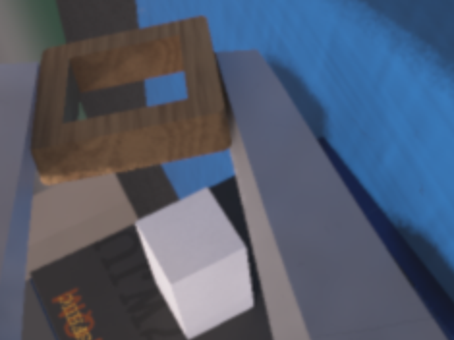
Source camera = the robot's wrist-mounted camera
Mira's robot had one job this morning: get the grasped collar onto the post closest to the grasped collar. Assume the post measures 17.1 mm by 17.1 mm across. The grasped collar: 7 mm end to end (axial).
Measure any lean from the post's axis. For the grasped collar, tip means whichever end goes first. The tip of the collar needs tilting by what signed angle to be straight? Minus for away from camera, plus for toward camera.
-16°
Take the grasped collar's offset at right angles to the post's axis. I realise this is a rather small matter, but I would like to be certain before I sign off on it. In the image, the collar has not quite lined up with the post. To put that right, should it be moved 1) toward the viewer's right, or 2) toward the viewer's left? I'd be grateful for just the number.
1
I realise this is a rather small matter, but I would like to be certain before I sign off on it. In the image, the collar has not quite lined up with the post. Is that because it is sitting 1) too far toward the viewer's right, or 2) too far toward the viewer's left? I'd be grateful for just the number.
2
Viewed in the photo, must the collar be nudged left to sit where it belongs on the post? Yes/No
No
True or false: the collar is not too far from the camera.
True
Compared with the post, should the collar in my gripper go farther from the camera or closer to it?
It should go farther from the camera.
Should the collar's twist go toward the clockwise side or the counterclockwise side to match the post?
counterclockwise
